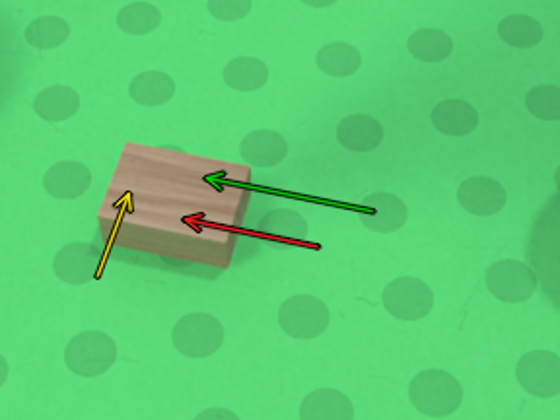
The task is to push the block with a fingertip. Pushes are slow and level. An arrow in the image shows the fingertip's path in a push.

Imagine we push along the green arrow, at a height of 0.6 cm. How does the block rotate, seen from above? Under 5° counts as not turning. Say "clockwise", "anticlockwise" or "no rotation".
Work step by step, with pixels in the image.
The push goes from (373, 211) to (206, 178).
In the image, it goes mostly left.
The center of mass is at (176, 204).
The push's line passes above the center of mass.
Pushing left, above the center of mass, turns it counterclockwise.
Answer: anticlockwise
